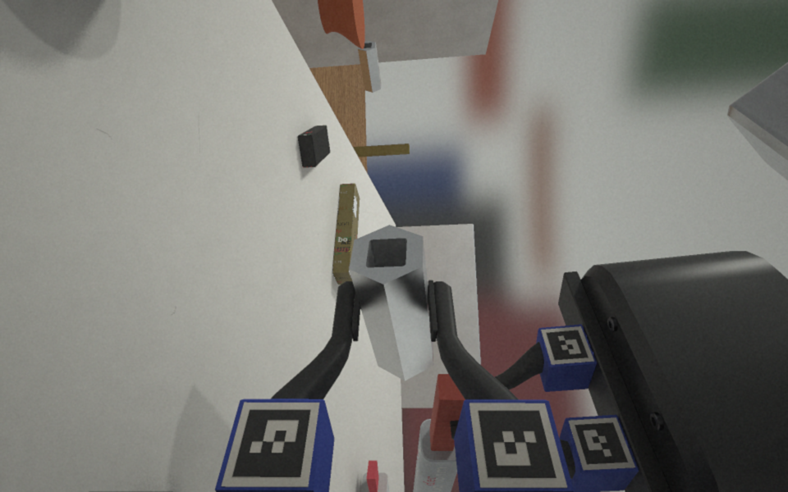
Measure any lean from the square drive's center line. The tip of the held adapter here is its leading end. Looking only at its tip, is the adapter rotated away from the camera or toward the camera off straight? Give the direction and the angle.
Away from the camera, 1.6°

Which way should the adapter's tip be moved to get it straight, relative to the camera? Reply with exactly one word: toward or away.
toward

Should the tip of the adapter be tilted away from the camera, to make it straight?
No

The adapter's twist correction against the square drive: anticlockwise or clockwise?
The twist correction is anticlockwise.

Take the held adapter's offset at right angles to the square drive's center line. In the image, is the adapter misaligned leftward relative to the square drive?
Yes

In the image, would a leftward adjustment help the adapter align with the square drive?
No

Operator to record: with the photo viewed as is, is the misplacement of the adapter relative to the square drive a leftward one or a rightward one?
Leftward

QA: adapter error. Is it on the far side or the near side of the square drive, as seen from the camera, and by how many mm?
Far side, 3.0 mm

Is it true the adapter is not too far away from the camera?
No

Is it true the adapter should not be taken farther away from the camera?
Yes

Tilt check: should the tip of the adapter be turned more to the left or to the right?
left

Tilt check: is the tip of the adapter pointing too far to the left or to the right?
right

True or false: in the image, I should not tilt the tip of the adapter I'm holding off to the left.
False
